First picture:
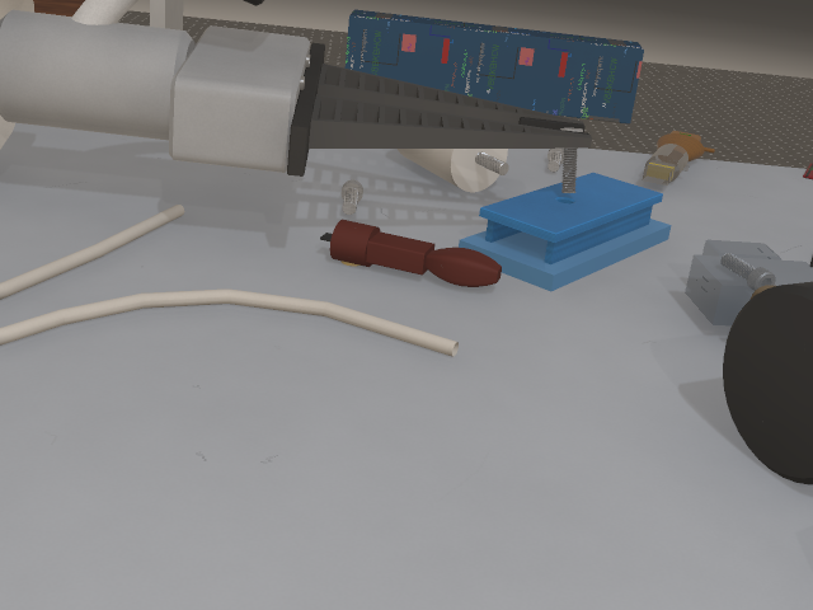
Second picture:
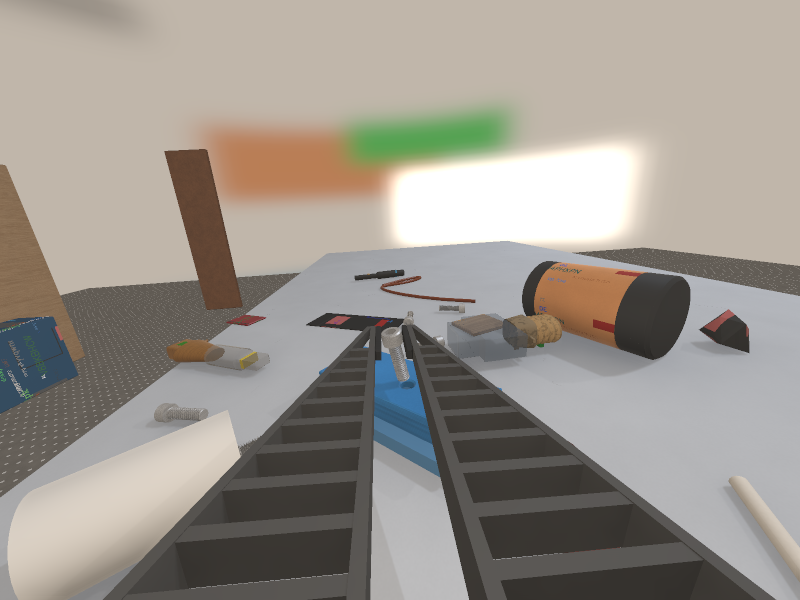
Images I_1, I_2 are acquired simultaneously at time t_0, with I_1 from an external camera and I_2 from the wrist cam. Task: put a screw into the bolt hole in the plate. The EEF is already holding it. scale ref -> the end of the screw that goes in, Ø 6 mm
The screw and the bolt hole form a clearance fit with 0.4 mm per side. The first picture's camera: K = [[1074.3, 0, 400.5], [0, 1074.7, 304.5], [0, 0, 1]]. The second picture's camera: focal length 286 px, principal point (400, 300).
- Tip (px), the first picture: (568, 192)
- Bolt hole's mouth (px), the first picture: (565, 200)
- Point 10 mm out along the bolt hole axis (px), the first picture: (569, 176)
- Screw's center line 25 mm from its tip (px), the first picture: (571, 129)
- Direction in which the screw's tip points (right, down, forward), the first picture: [-0.01, 0.97, 0.23]
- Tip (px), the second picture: (403, 377)
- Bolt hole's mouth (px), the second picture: (407, 384)
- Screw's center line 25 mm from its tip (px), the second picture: (390, 332)
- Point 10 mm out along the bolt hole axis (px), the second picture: (406, 365)
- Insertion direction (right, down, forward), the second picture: [0.06, 0.96, 0.29]
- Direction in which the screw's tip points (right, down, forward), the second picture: [0.23, 0.90, 0.37]
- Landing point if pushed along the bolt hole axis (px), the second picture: (403, 383)
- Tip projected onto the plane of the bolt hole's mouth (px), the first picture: (567, 199)
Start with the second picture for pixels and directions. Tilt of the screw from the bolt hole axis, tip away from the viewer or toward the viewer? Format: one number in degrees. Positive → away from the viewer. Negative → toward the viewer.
6
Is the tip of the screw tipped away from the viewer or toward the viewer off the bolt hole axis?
Away
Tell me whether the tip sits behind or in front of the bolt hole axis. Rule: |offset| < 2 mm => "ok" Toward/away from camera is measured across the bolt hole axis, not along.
ok
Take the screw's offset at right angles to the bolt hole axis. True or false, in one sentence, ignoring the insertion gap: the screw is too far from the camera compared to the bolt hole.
True, it is too far from the camera.
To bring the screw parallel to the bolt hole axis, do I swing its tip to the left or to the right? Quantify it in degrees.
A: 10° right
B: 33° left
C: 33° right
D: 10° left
D
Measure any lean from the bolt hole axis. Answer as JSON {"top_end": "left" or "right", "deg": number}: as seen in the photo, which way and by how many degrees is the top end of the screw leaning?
{"top_end": "left", "deg": 10}
